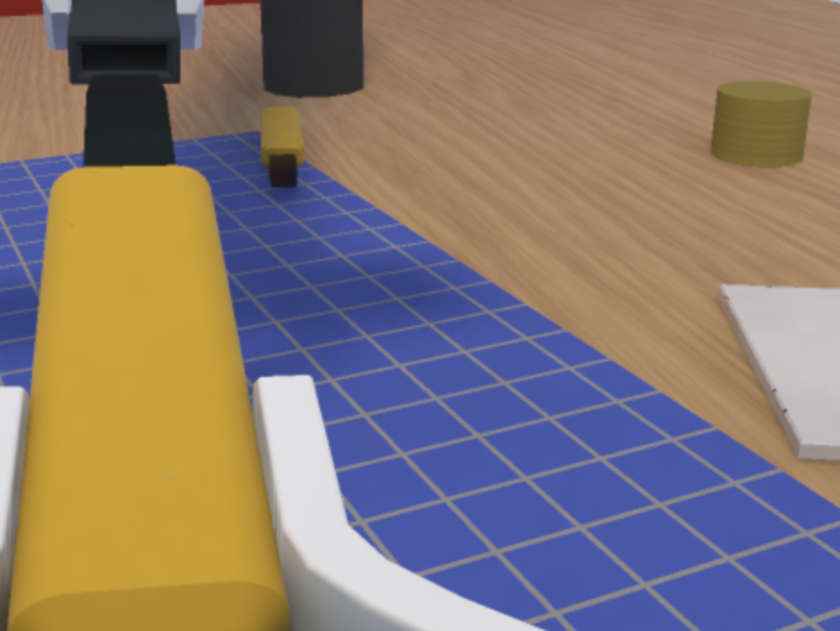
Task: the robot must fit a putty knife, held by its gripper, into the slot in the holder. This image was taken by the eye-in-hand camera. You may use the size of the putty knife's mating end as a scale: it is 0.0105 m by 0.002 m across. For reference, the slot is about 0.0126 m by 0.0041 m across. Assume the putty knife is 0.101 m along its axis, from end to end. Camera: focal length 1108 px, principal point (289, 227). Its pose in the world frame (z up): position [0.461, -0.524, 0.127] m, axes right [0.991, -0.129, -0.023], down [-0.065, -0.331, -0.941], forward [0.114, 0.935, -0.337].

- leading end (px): (125, 77)
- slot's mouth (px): (124, 59)
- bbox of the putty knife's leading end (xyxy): [92, 74, 158, 81]
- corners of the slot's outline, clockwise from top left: (81, 46), (167, 46), (167, 72), (82, 72)
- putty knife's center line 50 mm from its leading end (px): (133, 255)
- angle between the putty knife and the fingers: 1°
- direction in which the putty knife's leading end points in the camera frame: [-0.14, -0.47, 0.87]
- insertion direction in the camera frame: [-0.13, -0.47, 0.87]
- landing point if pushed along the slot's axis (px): (125, 49)
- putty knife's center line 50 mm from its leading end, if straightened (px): (126, 256)

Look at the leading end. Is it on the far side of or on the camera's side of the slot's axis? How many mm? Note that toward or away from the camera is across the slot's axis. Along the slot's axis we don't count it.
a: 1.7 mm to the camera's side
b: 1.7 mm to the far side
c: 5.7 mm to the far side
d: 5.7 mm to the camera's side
a

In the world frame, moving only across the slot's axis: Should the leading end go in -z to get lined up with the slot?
yes

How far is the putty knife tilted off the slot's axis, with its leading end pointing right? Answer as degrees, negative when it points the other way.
-1

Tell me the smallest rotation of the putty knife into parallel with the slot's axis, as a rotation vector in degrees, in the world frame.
[0, 0, -1]

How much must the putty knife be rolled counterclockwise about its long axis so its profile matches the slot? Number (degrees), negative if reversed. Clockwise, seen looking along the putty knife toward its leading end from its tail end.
0

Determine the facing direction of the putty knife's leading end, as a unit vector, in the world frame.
[-0.01, 0.99, 0.15]
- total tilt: 1°
